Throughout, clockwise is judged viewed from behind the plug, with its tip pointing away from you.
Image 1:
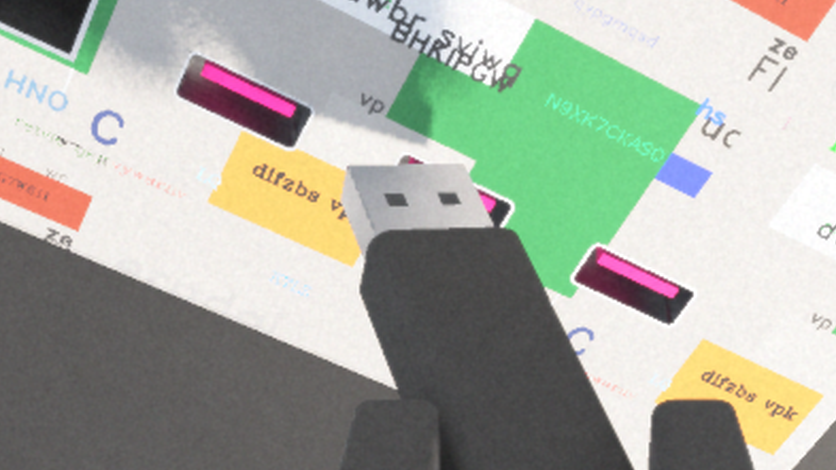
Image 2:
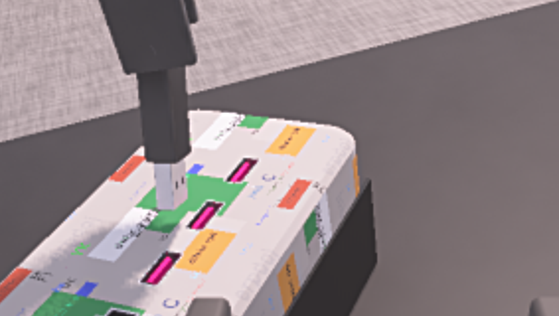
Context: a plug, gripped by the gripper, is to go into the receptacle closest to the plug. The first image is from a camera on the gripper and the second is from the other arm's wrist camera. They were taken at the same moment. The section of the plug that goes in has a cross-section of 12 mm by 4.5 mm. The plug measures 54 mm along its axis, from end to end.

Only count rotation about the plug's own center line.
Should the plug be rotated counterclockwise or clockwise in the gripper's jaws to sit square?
Counterclockwise

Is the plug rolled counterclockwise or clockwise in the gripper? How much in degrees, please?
13.5° clockwise
